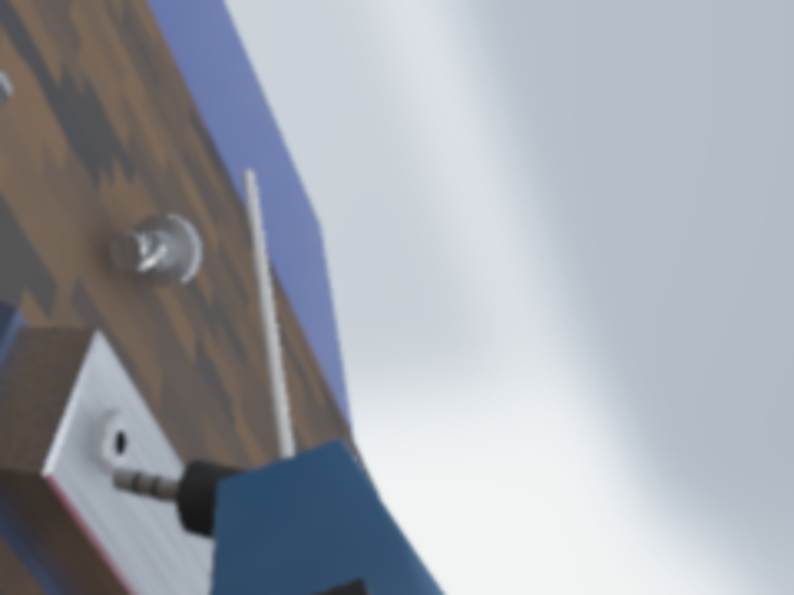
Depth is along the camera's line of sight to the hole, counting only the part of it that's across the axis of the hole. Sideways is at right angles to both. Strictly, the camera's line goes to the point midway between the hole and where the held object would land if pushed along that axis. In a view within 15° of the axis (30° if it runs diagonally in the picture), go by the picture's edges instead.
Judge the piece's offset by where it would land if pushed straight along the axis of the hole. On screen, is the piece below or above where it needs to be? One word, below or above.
below
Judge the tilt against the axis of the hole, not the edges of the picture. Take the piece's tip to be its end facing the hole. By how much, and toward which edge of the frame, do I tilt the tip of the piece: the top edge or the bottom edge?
4° toward the bottom edge
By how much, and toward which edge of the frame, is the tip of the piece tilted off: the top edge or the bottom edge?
4° toward the top edge
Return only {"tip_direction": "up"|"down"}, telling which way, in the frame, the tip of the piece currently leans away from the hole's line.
{"tip_direction": "up"}
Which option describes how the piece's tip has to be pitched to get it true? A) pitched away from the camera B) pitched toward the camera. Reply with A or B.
B
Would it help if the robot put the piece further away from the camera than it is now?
Yes
